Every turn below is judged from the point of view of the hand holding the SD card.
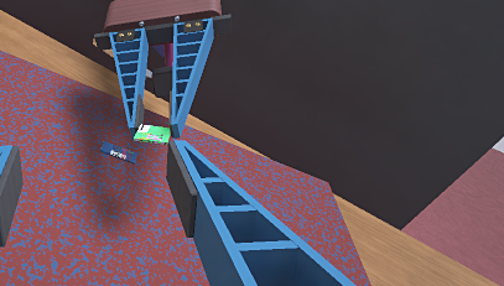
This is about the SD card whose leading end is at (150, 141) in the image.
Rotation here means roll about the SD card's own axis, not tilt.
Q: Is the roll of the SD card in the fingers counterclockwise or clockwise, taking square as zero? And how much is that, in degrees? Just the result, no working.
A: counterclockwise, 12°

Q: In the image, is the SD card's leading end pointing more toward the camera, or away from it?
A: toward
